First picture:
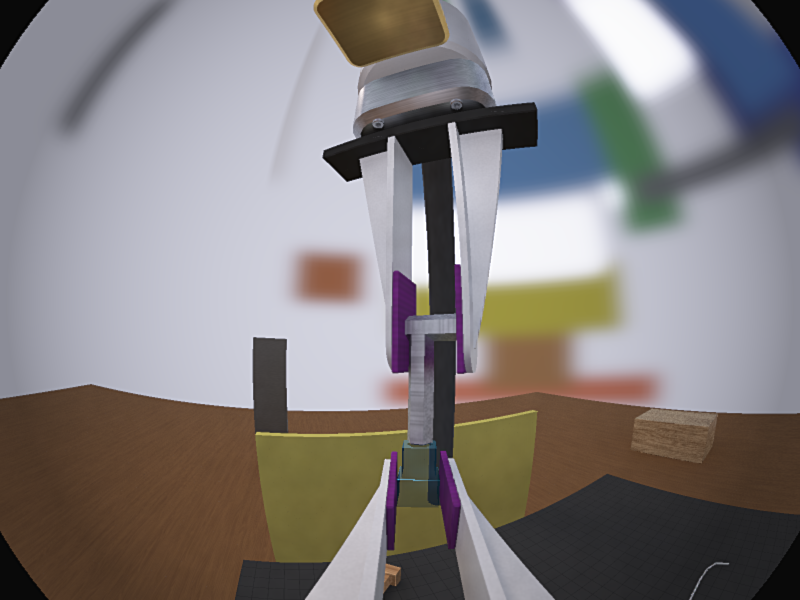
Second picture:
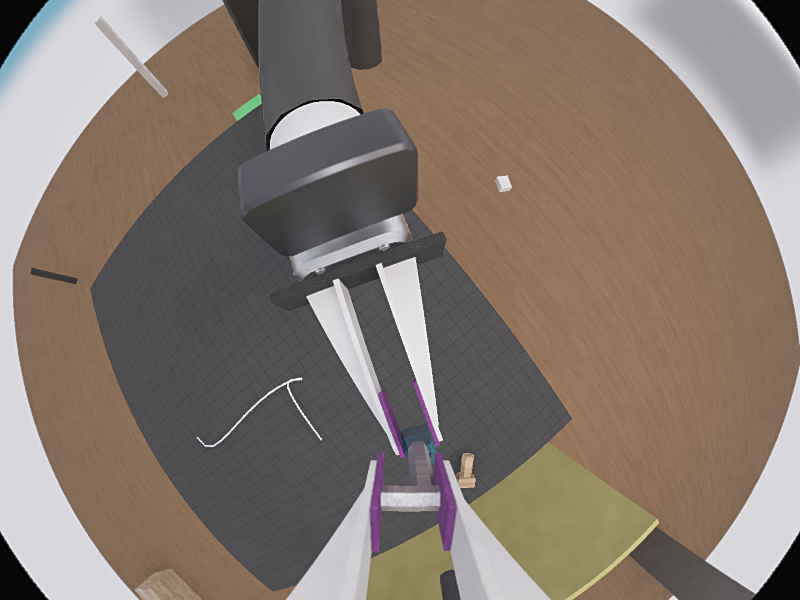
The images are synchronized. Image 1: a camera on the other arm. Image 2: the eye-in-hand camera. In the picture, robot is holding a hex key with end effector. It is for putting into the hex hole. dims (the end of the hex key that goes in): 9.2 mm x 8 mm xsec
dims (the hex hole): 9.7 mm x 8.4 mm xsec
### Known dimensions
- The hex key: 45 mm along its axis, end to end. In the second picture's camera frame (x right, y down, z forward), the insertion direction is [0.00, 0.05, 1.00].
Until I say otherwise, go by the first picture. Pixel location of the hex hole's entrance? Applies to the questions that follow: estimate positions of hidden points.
(419, 444)
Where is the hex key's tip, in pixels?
(419, 442)
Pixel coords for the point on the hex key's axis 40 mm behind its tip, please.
(421, 330)
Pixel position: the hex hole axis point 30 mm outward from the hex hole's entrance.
(420, 365)
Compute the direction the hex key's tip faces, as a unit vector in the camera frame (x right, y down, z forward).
[-0.01, 0.98, -0.20]
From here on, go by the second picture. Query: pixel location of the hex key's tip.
(417, 448)
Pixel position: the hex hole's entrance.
(421, 456)
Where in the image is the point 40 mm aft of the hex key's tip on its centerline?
(424, 497)
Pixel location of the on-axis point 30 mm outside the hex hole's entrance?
(426, 491)
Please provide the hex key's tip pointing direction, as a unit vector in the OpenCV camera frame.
[0.00, 0.06, 1.00]
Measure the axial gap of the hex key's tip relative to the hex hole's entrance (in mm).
2.5 mm
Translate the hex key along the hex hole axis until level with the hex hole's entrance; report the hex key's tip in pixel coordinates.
(417, 446)
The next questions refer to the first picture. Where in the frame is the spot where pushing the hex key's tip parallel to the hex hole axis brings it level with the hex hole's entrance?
(419, 449)
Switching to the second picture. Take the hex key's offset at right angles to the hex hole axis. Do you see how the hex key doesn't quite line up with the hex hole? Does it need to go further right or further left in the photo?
It needs to go further right.
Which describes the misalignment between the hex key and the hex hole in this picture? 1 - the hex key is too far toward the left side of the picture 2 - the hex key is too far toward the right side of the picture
1
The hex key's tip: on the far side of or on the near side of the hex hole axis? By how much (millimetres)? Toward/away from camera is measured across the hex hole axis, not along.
Near side, 6.2 mm
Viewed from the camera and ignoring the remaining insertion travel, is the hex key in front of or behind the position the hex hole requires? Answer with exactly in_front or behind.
in_front
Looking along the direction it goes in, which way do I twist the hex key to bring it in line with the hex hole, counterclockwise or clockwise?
Twist it 18° counterclockwise.
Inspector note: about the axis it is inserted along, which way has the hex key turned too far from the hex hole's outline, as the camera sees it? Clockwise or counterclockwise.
clockwise
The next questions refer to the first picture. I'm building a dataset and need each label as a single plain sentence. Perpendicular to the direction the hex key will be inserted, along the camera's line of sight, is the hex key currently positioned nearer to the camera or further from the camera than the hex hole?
It is positioned nearer to the camera.
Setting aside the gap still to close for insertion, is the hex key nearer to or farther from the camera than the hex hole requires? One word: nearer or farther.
nearer
